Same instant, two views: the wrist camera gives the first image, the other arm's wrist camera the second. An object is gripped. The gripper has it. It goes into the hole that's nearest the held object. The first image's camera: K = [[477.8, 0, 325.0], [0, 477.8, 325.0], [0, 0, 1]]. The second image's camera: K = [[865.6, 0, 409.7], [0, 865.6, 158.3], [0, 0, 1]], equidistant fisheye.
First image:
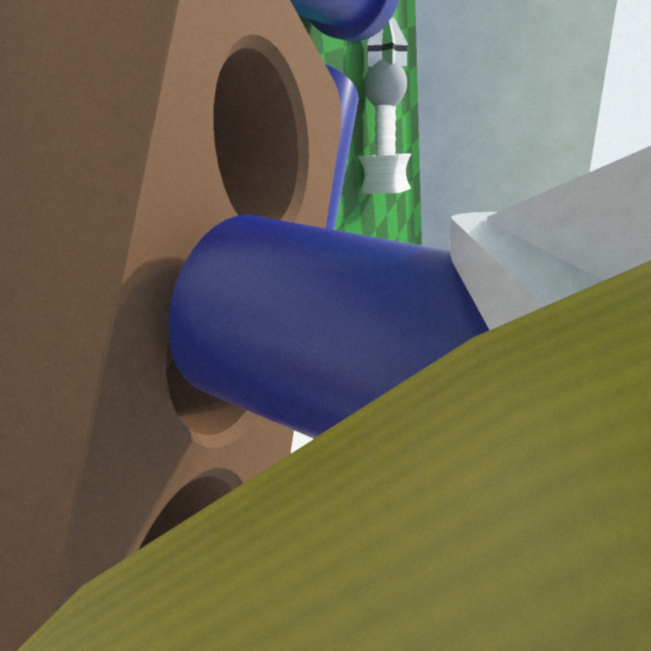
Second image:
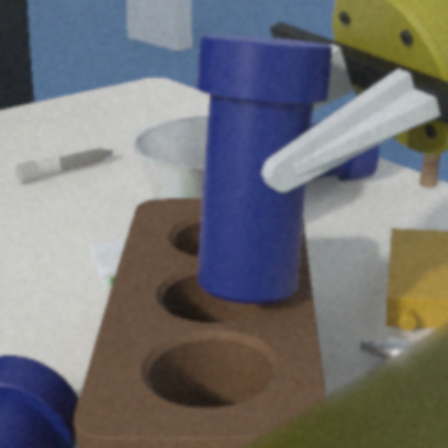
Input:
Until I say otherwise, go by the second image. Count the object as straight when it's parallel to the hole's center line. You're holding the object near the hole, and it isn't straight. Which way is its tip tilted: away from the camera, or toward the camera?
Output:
toward

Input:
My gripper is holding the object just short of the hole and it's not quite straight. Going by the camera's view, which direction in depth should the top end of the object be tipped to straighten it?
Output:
Toward the camera

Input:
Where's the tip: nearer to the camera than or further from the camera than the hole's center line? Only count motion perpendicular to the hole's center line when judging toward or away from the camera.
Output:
nearer

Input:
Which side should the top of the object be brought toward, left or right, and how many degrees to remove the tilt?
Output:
Left, 6°

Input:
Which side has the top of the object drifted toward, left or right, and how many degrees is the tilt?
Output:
Right, 6°

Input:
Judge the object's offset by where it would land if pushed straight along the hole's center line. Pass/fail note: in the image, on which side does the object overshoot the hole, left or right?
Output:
Right

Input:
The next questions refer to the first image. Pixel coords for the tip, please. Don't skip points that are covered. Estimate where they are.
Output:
(232,303)

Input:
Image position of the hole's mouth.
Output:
(234,347)

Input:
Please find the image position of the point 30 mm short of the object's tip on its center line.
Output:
(383,349)

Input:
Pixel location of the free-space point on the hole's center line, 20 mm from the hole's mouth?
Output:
(326,359)

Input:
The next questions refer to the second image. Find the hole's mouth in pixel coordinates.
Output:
(215,291)

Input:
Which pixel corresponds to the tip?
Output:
(247,288)

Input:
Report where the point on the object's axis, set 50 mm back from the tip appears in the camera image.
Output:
(258,133)

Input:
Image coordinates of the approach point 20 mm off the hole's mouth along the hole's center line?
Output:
(212,236)

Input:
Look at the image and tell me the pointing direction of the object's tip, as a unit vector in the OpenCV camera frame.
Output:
[-0.11, 0.98, 0.17]

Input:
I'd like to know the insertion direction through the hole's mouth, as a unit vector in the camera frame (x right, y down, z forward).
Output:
[-0.05, 0.94, 0.35]

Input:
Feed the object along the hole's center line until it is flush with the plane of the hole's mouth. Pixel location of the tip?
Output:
(248,301)

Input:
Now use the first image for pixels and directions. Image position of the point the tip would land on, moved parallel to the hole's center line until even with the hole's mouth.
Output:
(209,301)

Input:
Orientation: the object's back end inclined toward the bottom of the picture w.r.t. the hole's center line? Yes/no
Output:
yes

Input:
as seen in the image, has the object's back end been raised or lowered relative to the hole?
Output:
it's been lowered.

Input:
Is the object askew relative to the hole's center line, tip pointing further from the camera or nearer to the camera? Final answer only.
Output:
further

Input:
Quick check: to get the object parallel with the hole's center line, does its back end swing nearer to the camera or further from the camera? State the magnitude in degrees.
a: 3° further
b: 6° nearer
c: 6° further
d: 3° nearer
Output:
c
